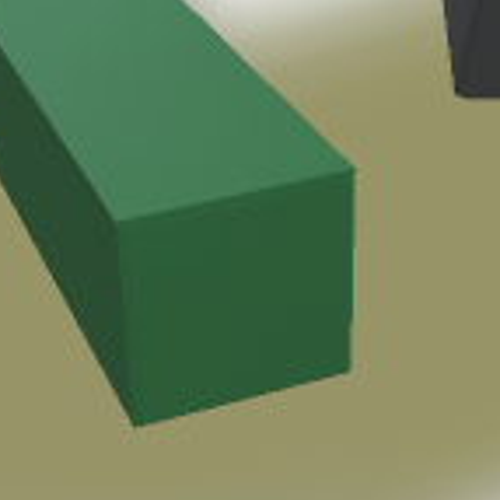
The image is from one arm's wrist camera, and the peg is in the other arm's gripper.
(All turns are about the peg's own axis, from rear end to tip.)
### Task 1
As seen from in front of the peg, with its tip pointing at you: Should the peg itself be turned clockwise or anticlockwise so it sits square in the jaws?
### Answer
anticlockwise

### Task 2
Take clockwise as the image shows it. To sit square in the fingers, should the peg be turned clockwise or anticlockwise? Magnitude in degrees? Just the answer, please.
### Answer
7 deg anticlockwise
